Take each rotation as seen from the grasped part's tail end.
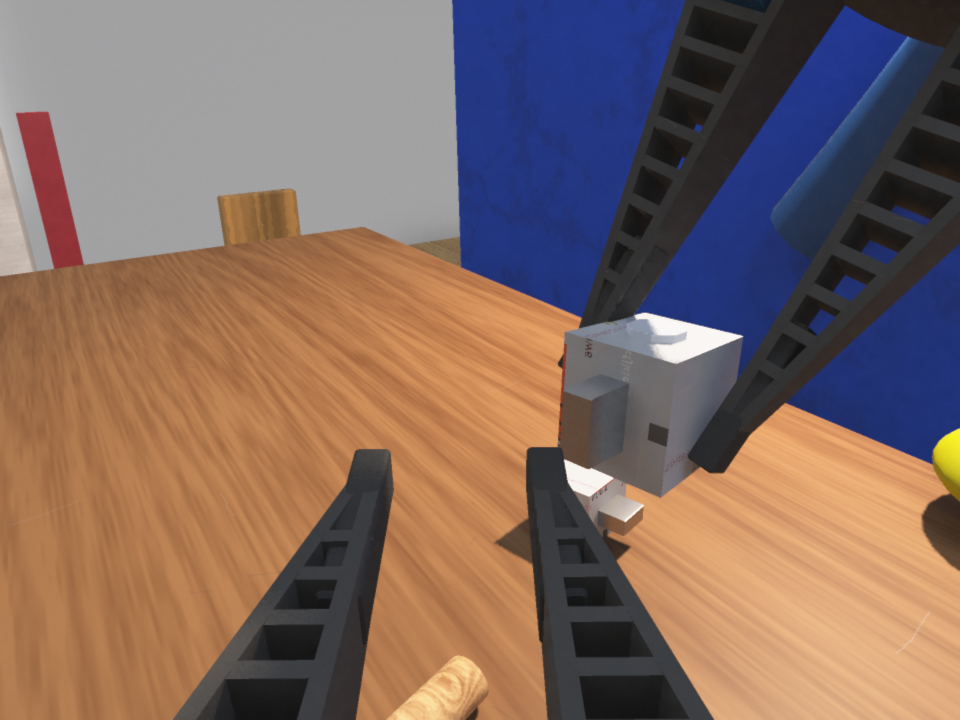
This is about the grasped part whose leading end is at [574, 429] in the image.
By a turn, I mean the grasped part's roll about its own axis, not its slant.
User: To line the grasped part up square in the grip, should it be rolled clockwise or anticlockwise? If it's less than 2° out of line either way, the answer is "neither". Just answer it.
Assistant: anticlockwise

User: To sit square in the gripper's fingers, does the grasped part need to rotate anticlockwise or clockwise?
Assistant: anticlockwise
